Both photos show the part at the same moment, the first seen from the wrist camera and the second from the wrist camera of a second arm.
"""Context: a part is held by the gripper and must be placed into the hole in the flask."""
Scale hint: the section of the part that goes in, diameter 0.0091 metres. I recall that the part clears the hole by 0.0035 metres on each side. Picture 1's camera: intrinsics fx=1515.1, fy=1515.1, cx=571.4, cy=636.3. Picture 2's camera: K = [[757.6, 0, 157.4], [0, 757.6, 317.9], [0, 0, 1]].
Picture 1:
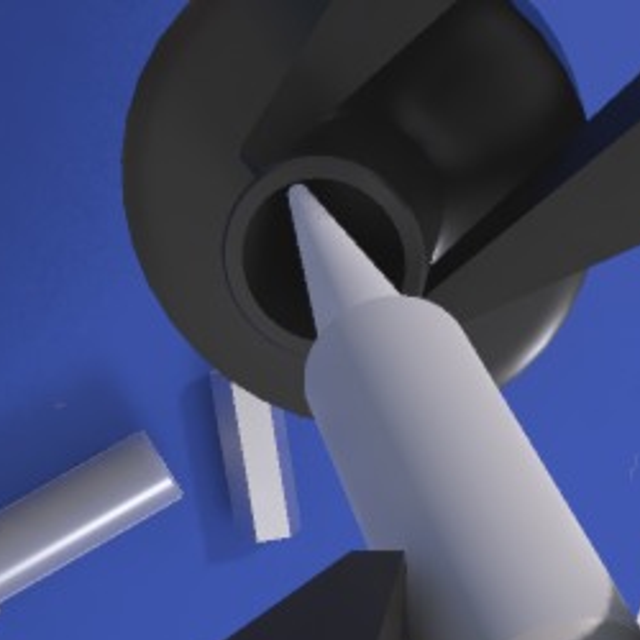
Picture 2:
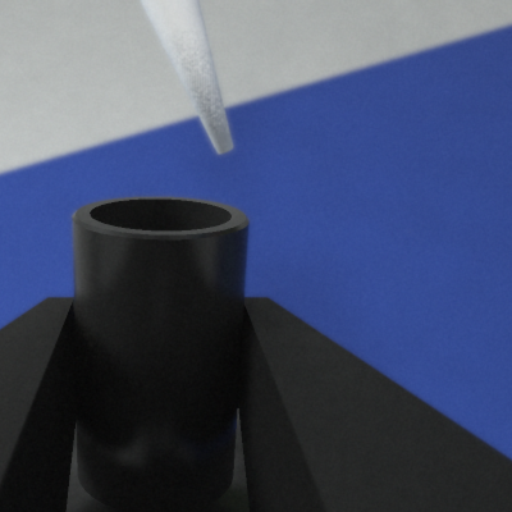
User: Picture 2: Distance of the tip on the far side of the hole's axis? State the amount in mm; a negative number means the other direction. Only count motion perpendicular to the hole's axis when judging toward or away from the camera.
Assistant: -4
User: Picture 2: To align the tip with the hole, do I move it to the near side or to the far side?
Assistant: far side
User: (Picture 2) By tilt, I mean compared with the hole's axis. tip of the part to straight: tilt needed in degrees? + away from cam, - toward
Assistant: -7°
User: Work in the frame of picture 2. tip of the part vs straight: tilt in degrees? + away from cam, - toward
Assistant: +7°
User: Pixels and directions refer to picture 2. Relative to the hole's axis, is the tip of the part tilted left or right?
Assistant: right
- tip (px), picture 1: [298, 193]
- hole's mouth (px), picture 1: [323, 262]
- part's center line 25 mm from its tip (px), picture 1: [362, 321]
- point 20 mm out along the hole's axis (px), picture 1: [295, 309]
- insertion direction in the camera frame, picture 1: [-0.02, -0.43, 0.90]
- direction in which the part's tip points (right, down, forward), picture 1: [-0.33, -0.62, 0.71]
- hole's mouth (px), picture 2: [160, 213]
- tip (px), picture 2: [225, 150]
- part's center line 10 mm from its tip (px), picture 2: [191, 57]
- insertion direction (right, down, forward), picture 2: [-0.02, 0.93, 0.35]
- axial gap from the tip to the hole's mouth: 8 mm
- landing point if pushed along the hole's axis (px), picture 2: [222, 223]
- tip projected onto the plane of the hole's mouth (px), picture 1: [309, 180]
